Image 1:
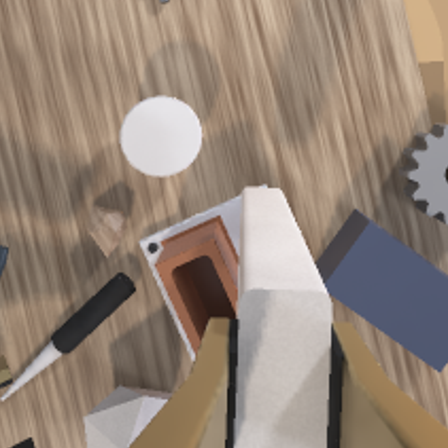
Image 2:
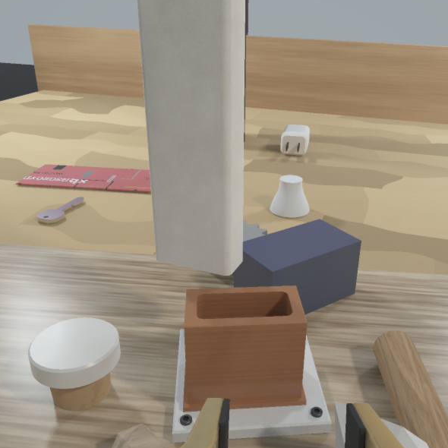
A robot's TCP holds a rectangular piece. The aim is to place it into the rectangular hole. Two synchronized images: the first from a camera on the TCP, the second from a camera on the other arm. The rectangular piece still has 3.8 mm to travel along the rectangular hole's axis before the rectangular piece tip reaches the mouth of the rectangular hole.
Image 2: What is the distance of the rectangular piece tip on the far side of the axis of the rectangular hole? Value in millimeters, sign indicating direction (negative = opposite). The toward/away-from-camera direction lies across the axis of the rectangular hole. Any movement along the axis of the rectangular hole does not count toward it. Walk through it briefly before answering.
Image 2: tip at (199, 259), rectangular hole at (244, 304)
Image 1: tip at (260, 233), rectangular hole at (207, 303)
Let g be the gap along the axis, d the offset away from image 2's camera, and s the offset to the right in image 2
s ≈ -19.8 mm
In image 2 it looks 21.1 mm out along the axis: 0.83 g + 0.56 d + 0.03 s = 21.1
In image 1 it looks 17.1 mm across the axis (right is positive): 0.84 d + 0.54 s = 17.1
Solving: g = 3.8 mm, d = 33.1 mm
Answer: 33.1
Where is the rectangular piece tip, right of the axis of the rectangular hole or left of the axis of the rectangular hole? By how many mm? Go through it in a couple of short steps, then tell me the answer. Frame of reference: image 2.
Tip at (199, 259), rectangular hole at (244, 304)
Gap along the axis ≈ 3.8 mm
Pushed straight in, it lands at (199, 266)
Its miss has a component of 43.8 px left
Scale that way ≈ 2.21 px/mm
Offset = 43.8 / 2.21 = 19.8 mm
Answer: Left, 19.8 mm
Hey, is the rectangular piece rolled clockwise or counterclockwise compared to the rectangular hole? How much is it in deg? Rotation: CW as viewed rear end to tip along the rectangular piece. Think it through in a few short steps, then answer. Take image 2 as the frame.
Across its tip, its midline runs from (163, 251) to (237, 267)
Matched to the rectangular hole, that would run from (157, 260) to (240, 258)
So it's rolled about 26° clockwise
Answer: Clockwise, 26 deg
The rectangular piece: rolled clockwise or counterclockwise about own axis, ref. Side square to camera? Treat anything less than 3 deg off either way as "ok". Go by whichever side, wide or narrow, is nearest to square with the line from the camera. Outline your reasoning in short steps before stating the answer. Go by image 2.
Across its tip, its midline runs from (163, 251) to (237, 267)
Square to the camera, that would run from (157, 261) to (240, 258)
So it's rolled about 28° clockwise
Answer: Clockwise
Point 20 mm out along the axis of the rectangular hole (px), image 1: (204, 319)
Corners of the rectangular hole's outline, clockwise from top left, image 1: (168, 270), (208, 252), (246, 336), (206, 354)
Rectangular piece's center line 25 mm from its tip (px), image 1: (262, 246)
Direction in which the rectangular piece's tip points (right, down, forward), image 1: [-0.02, 0.00, 1.00]
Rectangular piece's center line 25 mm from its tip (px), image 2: (197, 211)
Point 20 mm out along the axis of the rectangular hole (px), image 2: (244, 263)
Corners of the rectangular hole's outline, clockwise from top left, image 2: (196, 294), (287, 291), (293, 315), (196, 319)
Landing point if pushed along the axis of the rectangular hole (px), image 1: (260, 231)
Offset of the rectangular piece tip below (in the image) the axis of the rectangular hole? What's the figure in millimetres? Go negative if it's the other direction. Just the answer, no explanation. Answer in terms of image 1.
-31.2
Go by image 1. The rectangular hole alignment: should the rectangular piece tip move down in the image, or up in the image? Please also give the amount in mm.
Down, 31.2 mm
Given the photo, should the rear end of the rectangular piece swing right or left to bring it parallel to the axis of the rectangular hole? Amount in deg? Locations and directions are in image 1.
0 deg
